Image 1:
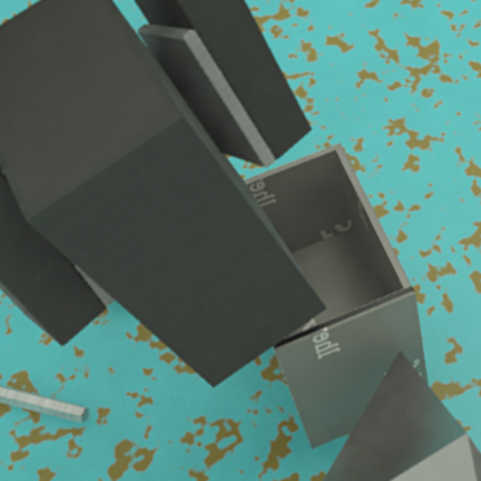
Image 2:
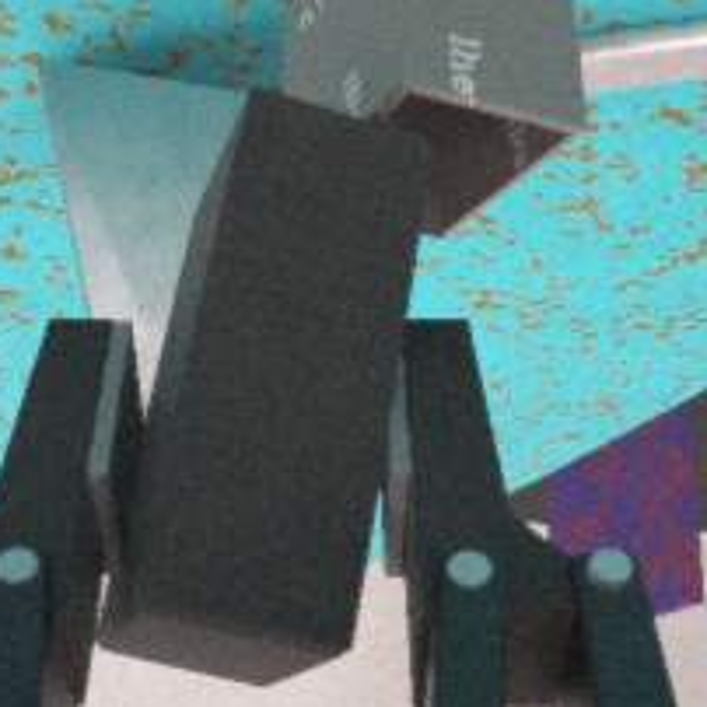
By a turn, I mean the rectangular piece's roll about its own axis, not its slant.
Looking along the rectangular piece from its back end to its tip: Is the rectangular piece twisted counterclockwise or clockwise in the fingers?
clockwise

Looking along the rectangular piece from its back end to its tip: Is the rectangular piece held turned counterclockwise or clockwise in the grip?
clockwise

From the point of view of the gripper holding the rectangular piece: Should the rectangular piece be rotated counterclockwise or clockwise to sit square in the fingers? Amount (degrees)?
counterclockwise, 16°

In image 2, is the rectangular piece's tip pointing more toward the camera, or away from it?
away

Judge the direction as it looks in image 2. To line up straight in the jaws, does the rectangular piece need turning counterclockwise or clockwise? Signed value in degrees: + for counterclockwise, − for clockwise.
16
